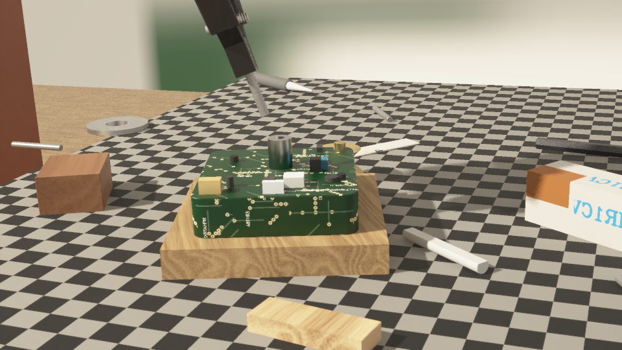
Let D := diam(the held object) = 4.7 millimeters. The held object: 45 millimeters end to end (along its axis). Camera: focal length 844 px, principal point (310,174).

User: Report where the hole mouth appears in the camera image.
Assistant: (279,137)

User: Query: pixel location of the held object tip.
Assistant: (265,116)

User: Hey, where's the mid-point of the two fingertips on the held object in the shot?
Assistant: (247,73)

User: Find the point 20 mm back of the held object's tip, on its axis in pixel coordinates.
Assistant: (251,79)

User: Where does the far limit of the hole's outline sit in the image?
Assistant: (279,136)

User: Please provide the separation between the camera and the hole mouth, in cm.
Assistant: 44.9 cm

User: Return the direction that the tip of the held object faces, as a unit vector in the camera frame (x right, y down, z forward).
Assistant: [0.35, 0.92, 0.18]

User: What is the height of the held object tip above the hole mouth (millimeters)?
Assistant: 14.3 mm

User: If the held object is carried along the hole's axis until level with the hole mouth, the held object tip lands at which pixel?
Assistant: (266,142)

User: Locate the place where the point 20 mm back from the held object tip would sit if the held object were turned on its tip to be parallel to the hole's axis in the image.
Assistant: (263,77)

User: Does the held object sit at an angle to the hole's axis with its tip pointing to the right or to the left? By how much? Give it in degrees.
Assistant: Right, 18°

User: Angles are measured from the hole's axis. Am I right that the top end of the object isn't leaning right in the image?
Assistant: Yes

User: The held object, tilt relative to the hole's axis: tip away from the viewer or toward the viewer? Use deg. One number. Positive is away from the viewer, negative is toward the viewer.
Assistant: -7

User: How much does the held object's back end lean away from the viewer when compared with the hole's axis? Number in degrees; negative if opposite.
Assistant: 7

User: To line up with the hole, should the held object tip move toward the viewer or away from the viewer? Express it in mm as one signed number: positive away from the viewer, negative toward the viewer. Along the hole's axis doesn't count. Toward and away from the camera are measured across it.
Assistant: 9.7
